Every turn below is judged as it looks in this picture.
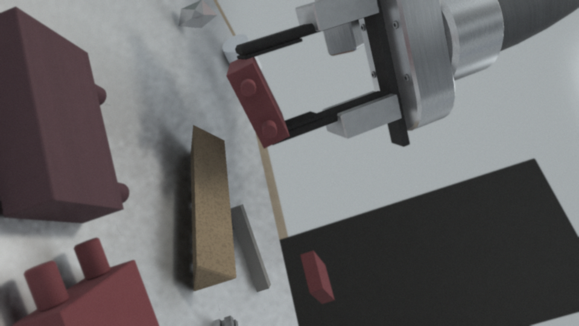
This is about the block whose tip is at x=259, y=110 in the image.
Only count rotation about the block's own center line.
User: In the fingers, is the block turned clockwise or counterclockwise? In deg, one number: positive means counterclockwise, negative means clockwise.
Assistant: 10

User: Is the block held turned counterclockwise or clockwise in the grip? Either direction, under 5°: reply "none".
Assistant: counterclockwise
